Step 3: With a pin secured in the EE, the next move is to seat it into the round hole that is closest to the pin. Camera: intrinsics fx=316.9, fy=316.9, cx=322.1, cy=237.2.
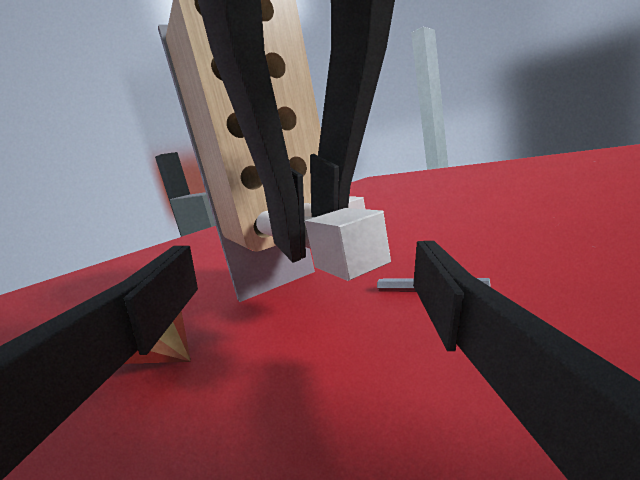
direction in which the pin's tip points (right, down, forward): [-0.50, -0.12, 0.86]
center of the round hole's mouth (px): (264, 226)
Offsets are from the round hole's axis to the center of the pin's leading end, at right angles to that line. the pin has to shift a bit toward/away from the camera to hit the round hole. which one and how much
away, 2.0 mm
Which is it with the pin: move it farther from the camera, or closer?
Move it farther from the camera, 2.0 mm.
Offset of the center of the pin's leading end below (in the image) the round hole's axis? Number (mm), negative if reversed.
-2.6
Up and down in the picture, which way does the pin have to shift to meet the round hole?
Down
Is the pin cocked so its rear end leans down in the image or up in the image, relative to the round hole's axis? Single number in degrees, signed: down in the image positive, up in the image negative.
0
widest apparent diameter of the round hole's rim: 23 px
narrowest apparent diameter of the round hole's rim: 22 px
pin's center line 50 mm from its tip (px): (306, 231)
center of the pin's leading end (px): (267, 222)
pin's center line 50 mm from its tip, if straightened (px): (307, 231)
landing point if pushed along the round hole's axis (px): (262, 221)
